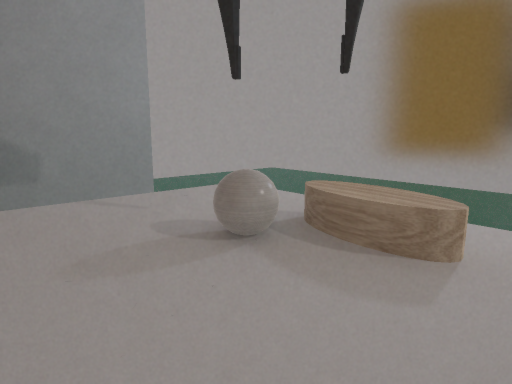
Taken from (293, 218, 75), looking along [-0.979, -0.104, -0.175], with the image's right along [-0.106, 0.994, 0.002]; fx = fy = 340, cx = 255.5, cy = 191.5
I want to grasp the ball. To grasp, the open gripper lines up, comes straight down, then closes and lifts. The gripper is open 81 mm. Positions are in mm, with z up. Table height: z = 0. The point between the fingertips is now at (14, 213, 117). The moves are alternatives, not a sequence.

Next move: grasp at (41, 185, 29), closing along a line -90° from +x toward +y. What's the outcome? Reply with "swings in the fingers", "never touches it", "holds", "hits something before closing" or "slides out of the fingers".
holds

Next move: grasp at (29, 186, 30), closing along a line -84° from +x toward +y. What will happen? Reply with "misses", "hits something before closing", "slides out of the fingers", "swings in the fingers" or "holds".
slides out of the fingers

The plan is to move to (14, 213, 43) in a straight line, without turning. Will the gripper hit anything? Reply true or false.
false
